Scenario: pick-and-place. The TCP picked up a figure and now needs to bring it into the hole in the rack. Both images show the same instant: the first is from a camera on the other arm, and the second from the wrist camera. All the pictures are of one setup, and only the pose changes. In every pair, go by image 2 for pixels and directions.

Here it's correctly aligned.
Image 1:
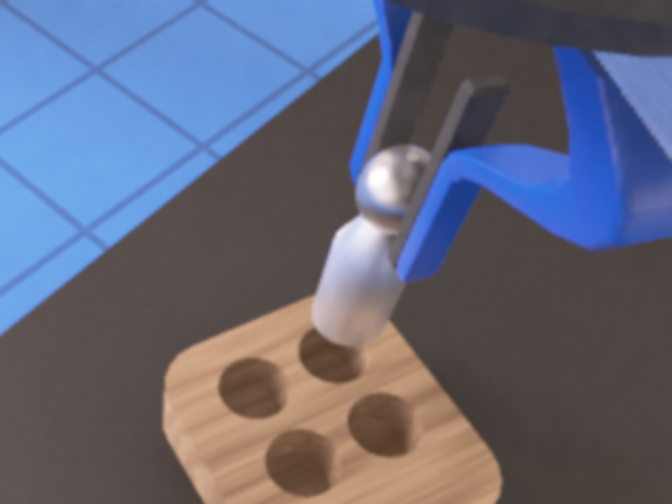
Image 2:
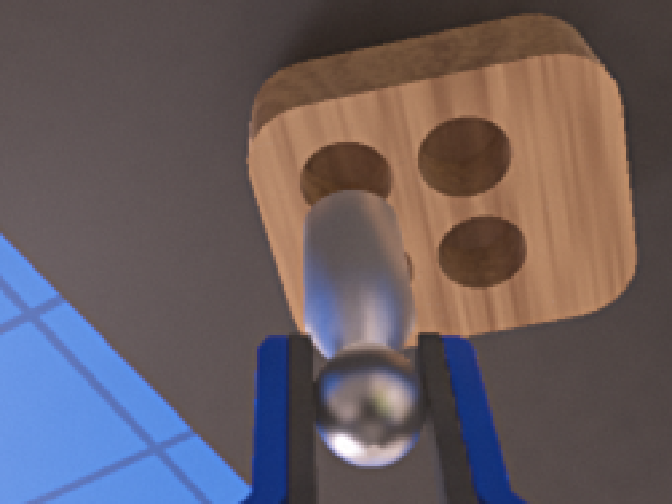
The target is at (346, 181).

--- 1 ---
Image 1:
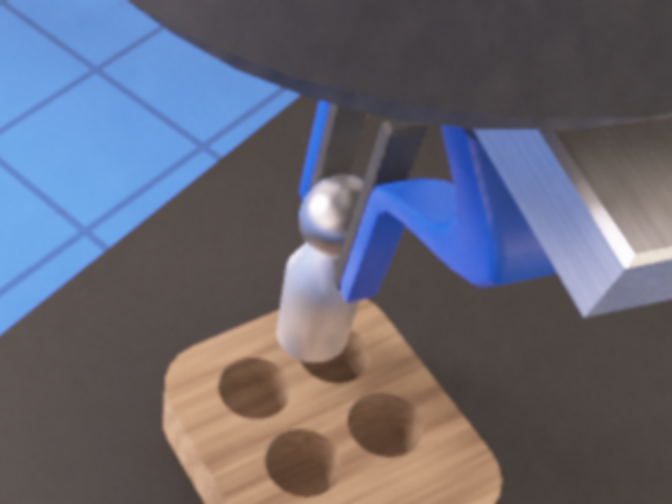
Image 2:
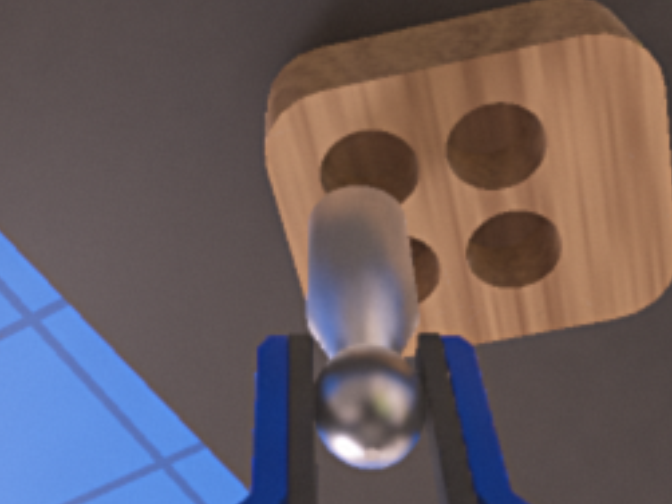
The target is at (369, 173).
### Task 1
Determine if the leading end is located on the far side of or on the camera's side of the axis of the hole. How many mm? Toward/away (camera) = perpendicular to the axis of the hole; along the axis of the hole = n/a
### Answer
4.1 mm to the far side

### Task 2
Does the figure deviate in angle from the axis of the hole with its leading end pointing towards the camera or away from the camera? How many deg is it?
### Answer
3.1° towards

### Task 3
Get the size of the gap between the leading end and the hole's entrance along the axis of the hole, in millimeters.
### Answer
4.4

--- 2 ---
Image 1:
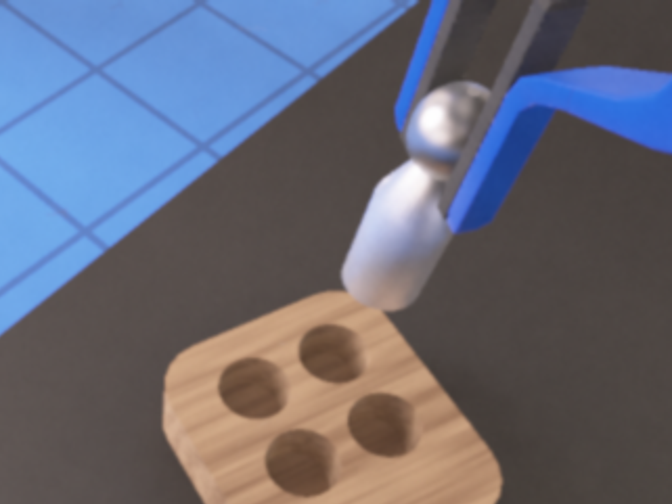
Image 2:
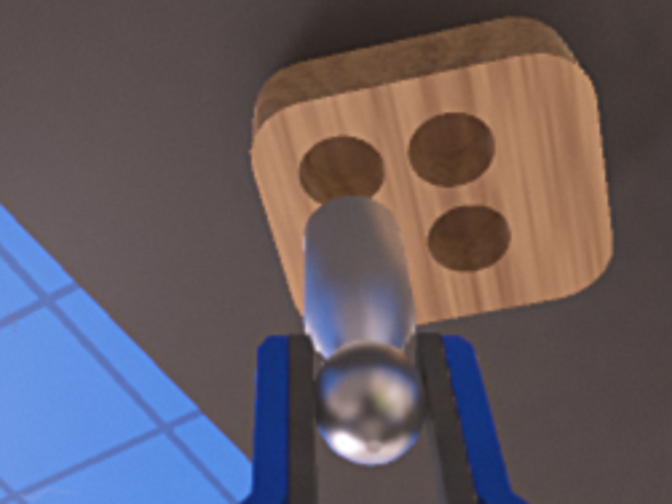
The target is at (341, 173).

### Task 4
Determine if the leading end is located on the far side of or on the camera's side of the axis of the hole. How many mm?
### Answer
3.0 mm to the camera's side

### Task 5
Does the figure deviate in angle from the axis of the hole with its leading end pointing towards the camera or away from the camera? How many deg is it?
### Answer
2.9° away

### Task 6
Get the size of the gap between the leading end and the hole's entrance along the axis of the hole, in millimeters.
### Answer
18.4

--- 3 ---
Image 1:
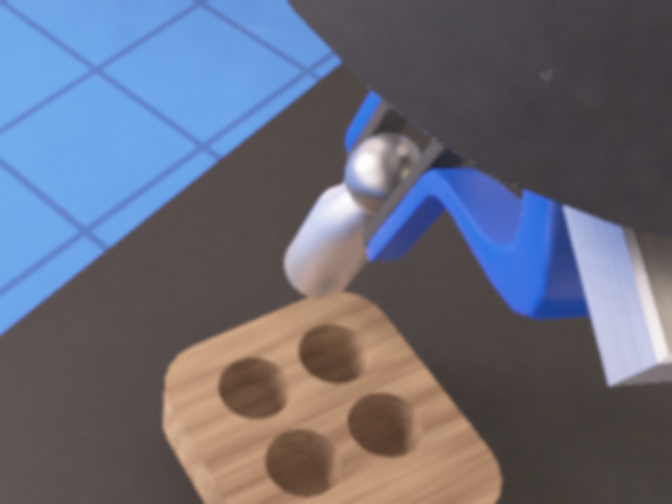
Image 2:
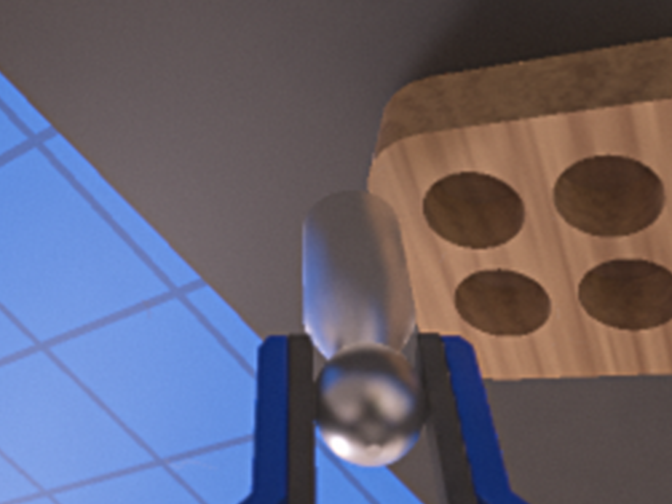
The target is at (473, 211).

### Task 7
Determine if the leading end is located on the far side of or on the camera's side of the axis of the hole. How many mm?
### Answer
1.6 mm to the far side

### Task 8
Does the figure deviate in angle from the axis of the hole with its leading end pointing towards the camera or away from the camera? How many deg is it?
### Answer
7.1° away

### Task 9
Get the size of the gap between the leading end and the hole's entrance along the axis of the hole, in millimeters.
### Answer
5.4

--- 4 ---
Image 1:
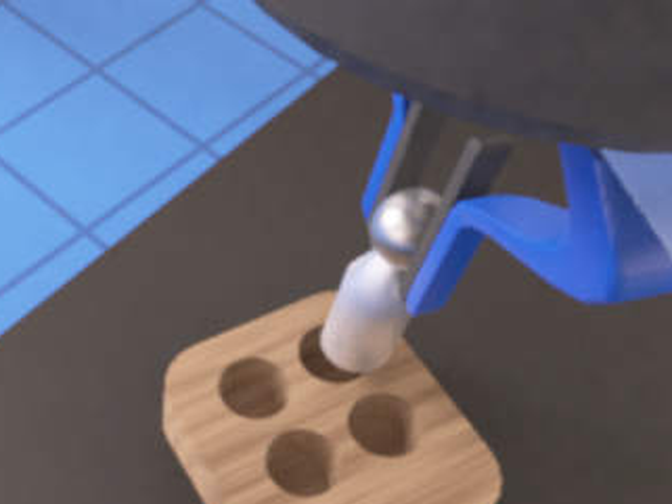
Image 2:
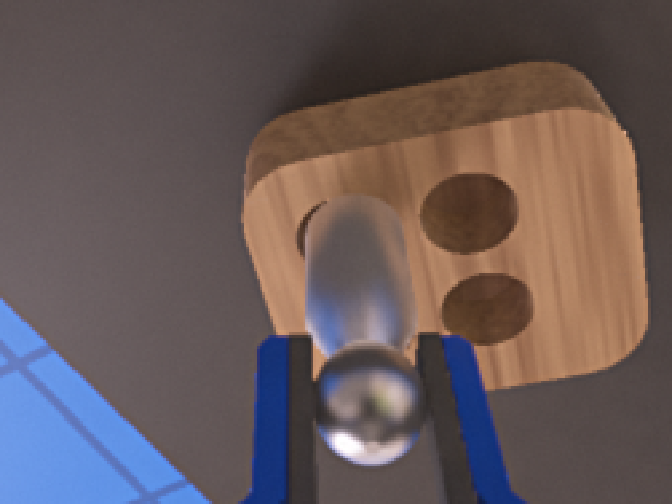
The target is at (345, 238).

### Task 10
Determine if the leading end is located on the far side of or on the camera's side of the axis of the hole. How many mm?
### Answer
2.8 mm to the camera's side

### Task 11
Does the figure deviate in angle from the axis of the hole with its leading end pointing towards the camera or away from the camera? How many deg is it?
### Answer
2.4° away

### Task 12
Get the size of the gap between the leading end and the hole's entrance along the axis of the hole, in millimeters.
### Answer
2.7

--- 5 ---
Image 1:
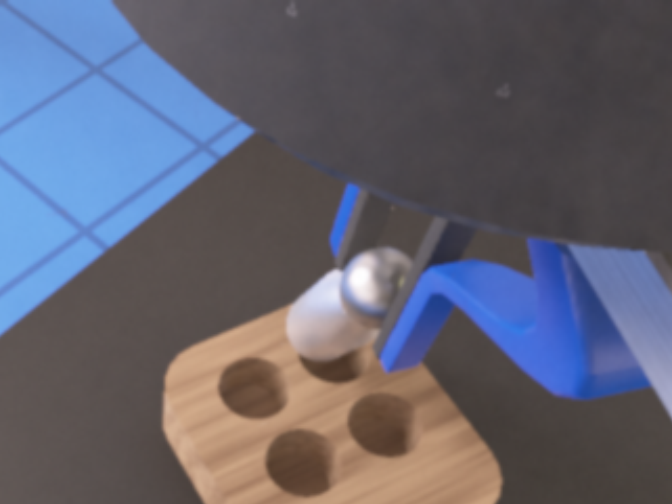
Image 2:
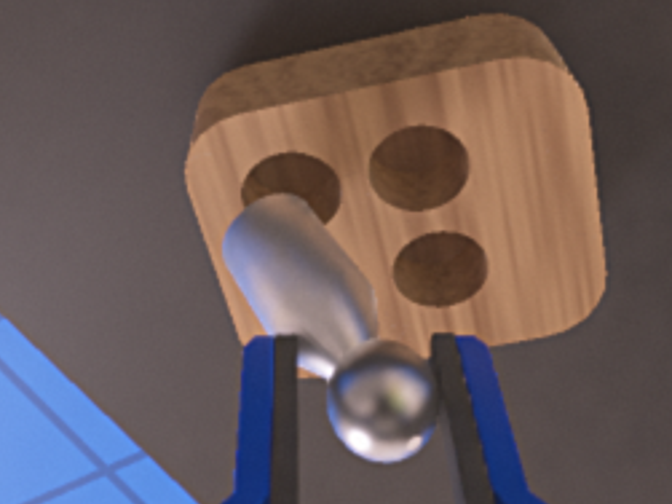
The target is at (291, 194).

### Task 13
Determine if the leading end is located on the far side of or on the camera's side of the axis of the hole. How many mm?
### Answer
2.6 mm to the far side

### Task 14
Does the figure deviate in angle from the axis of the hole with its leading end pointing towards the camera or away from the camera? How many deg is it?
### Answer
1.5° towards

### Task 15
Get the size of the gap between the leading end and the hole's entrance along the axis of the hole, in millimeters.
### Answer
4.5
